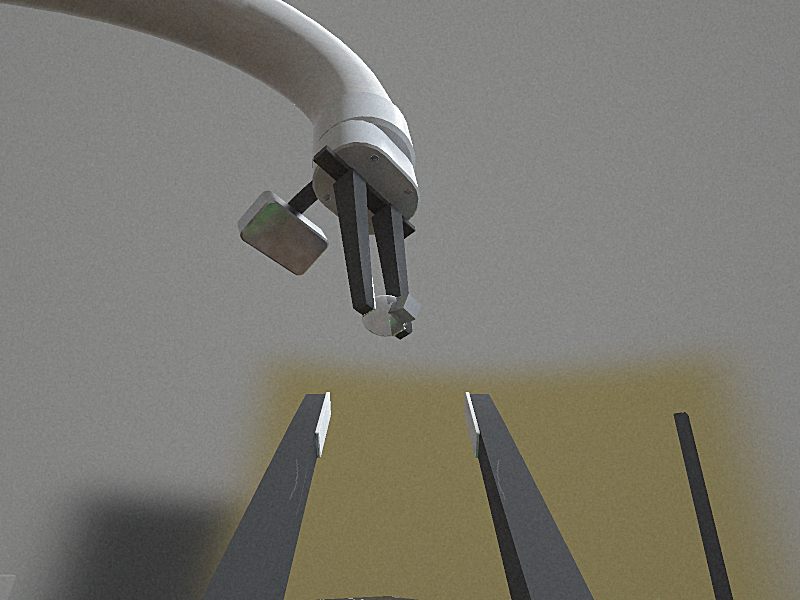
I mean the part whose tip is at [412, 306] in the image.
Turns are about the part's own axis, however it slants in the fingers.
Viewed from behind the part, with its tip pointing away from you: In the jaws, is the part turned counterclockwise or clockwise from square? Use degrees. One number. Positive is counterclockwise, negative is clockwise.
12
